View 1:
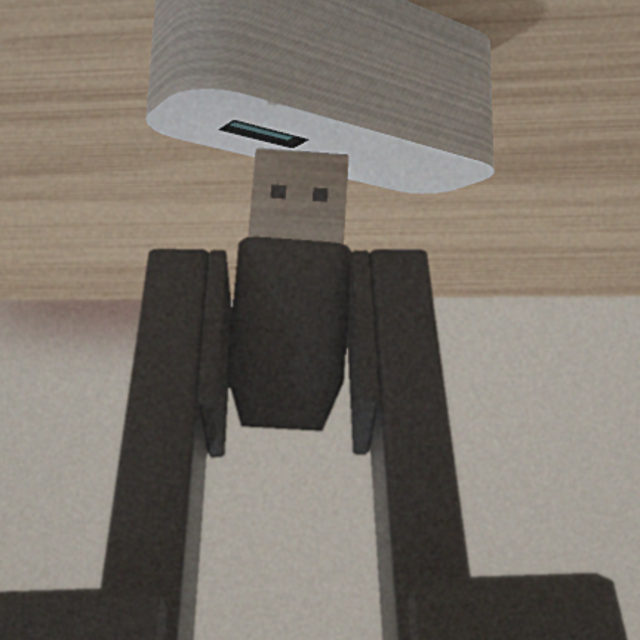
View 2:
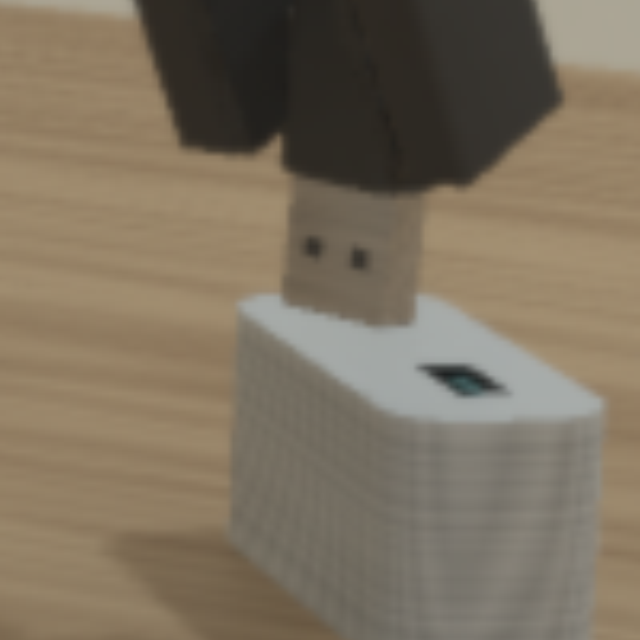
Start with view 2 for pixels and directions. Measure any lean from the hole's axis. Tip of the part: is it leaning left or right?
Left.
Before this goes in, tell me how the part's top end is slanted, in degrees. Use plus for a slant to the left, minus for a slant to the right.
-3°
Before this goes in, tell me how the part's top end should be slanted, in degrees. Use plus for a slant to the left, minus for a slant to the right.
+3°
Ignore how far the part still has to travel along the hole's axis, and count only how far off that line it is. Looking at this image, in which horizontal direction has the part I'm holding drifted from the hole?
To the left.
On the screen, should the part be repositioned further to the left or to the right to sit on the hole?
It should be repositioned further to the right.
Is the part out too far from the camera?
No
